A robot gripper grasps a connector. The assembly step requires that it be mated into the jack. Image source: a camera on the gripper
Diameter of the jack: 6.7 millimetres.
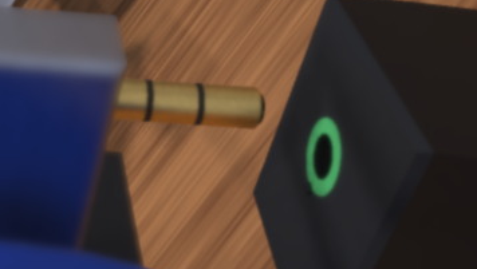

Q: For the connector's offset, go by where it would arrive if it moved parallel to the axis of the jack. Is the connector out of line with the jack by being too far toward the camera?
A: No
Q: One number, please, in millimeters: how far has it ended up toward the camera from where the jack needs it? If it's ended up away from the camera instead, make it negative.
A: -5.1 mm
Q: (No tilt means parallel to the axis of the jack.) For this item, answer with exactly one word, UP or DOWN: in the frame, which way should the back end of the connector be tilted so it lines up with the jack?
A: UP
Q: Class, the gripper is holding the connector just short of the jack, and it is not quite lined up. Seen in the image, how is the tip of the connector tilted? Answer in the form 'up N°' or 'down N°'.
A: up 3.3°
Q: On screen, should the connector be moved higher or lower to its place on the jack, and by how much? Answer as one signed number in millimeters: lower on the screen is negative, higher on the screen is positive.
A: -5.8 mm
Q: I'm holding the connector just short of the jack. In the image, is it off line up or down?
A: up
